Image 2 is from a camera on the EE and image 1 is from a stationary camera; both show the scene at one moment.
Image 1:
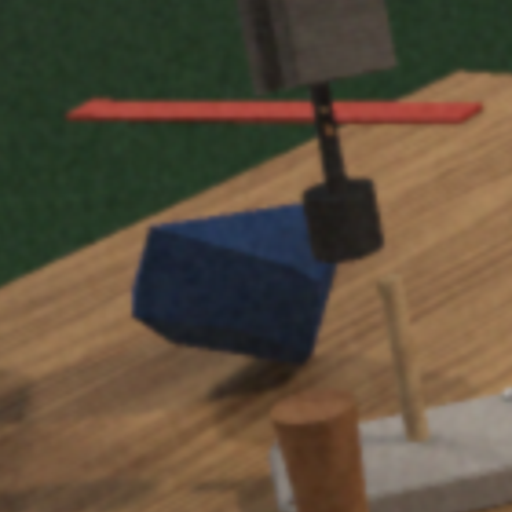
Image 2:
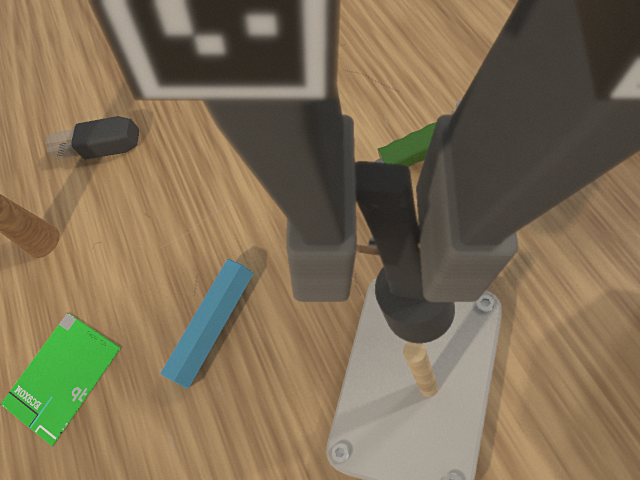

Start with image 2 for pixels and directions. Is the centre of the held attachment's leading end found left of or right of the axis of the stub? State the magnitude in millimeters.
Right, 4.8 mm
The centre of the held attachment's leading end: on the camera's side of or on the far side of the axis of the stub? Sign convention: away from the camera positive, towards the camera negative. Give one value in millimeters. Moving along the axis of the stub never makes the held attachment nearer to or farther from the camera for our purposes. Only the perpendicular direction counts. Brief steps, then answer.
Image 2: lower end at (419, 309), stub at (414, 351)
Image 1: lower end at (348, 250), stub at (389, 278)
Let g be the gap along the axis, d the offset away from image 2's camera, and s the offset to the right in image 2
s ≈ 4.8 mm
In image 2 it looks 9.1 mm out along the axis: 0.3 g + 0.95 d - 0.05 s = 9.1
In image 1 it looks 8.5 mm out along the axis: 0.94 g - 0.19 d + 0.27 s = 8.5
Solving: g = 9.1 mm, d = 7.0 mm
Final answer: 7.0
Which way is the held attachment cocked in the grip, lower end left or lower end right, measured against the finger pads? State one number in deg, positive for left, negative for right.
-14
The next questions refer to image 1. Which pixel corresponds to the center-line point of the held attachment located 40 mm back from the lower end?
(319, 92)
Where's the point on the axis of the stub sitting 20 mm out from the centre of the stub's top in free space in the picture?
(375, 201)
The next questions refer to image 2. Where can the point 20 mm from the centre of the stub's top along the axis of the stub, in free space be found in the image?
(404, 327)
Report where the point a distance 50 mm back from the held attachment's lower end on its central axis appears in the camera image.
(390, 217)
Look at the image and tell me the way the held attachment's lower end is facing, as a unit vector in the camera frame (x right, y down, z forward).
[0.25, 0.44, 0.86]
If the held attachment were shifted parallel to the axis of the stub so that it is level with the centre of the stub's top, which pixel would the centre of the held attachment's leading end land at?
(423, 321)
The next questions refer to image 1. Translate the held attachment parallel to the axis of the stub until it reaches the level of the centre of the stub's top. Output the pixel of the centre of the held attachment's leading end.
(355, 285)
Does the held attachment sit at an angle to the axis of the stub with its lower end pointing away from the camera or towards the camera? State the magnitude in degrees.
0 degrees
